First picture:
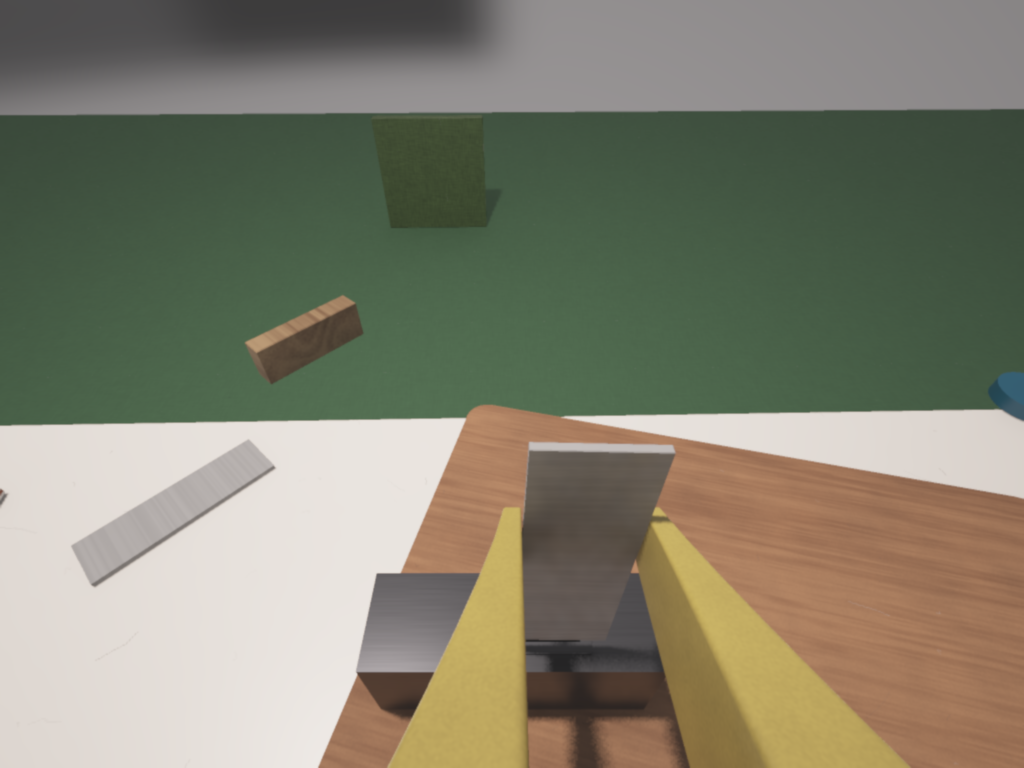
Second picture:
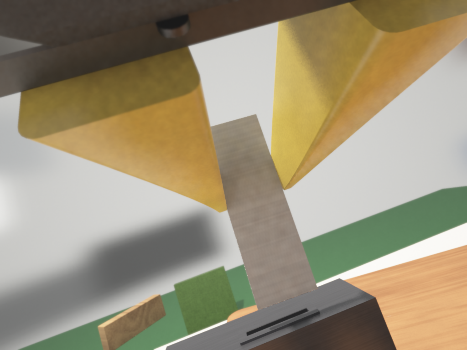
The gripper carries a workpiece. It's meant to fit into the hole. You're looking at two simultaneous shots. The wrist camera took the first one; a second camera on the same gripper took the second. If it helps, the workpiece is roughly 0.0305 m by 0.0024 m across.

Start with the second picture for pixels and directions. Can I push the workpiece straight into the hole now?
No. Tilt the workpiece's top 2.6 degrees toward the viewer, pivoting on its tip. Shift the workpiece 8.2 mm to the left and 2.6 mm away from the viewer. Then slide it straight in.

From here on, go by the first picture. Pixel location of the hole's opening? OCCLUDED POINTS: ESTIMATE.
[534, 635]

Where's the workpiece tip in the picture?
[559, 636]

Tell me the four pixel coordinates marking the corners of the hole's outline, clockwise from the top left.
[489, 630], [579, 630], [580, 641], [489, 641]

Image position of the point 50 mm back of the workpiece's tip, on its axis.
[577, 558]

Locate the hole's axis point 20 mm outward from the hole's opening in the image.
[536, 612]

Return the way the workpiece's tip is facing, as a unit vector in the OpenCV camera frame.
[-0.03, 0.76, 0.65]

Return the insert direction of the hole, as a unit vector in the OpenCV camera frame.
[0.00, 0.73, 0.68]

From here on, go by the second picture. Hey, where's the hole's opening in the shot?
[277, 321]

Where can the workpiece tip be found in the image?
[287, 298]

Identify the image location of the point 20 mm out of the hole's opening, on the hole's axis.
[263, 280]

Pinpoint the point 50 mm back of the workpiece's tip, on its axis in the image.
[254, 199]

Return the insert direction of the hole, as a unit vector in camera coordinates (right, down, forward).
[0.33, 0.94, -0.13]

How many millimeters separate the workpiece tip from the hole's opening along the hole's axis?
9.3 mm

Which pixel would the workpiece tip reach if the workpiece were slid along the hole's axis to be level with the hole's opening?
[294, 318]

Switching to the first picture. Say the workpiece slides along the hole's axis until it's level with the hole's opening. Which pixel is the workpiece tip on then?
[557, 646]

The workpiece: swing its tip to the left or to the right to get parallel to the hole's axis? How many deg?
right, 1.3 degrees
